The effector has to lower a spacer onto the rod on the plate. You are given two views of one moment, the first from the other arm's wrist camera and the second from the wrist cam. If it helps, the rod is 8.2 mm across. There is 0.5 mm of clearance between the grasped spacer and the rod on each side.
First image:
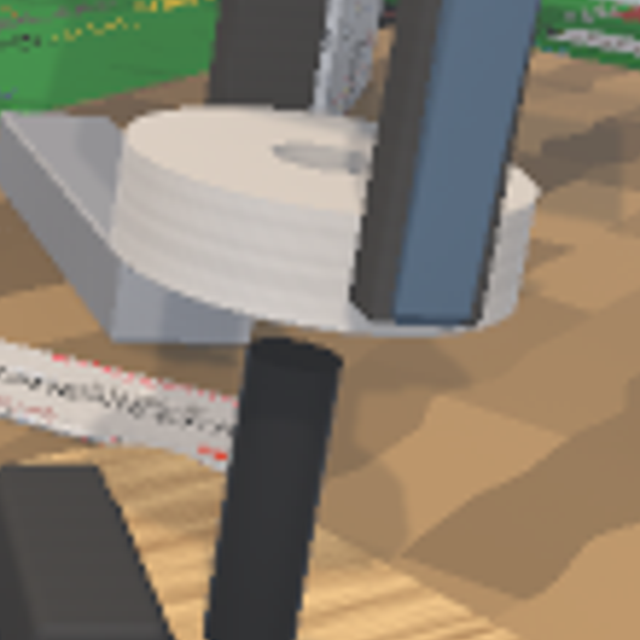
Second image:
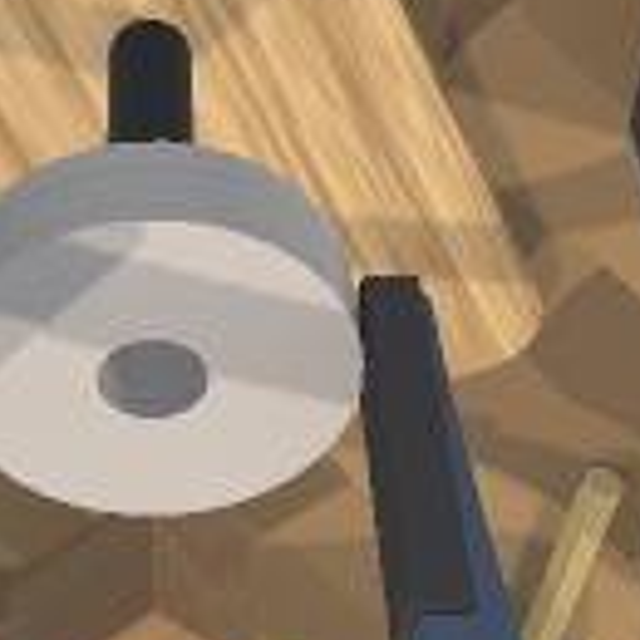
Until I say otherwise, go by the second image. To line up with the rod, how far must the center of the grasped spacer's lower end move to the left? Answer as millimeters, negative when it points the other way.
0.0
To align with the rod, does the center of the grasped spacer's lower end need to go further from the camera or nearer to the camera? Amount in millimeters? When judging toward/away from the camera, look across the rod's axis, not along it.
0.0 mm
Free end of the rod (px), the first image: [294, 354]
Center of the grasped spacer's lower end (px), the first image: [308, 267]
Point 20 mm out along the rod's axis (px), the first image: [330, 130]
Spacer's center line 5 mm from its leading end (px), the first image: [317, 211]
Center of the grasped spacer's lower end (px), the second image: [152, 297]
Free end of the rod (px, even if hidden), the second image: [151, 235]
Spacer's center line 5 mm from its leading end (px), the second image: [152, 338]
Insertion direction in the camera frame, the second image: [0.00, -0.68, 0.73]
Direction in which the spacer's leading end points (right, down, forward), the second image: [0.00, -0.68, 0.73]
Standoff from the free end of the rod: 7.9 mm
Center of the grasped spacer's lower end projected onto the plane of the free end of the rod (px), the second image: [151, 235]
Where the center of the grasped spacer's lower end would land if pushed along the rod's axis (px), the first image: [294, 354]
